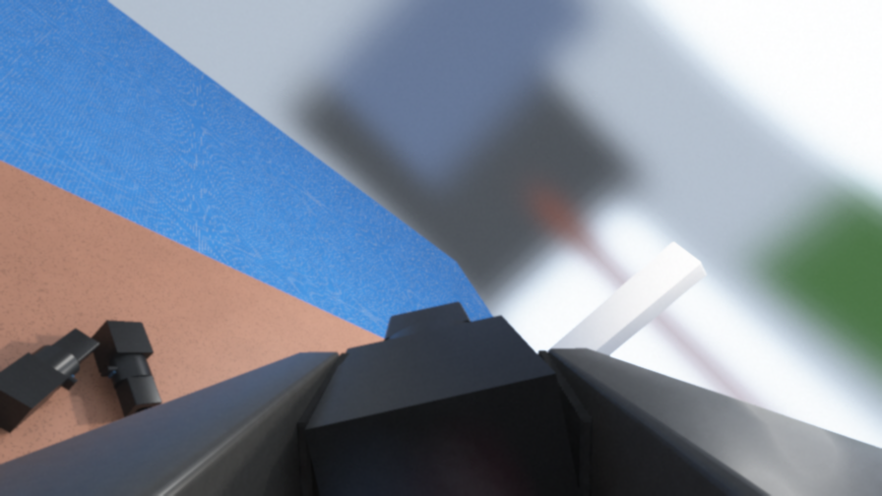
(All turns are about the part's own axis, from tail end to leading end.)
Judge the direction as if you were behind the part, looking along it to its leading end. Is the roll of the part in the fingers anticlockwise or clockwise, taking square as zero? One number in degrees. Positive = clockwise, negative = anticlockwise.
-11
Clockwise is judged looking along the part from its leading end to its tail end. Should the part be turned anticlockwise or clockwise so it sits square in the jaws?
anticlockwise
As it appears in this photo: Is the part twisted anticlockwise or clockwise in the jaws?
anticlockwise
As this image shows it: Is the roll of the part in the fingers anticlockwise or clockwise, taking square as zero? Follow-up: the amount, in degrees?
11° anticlockwise
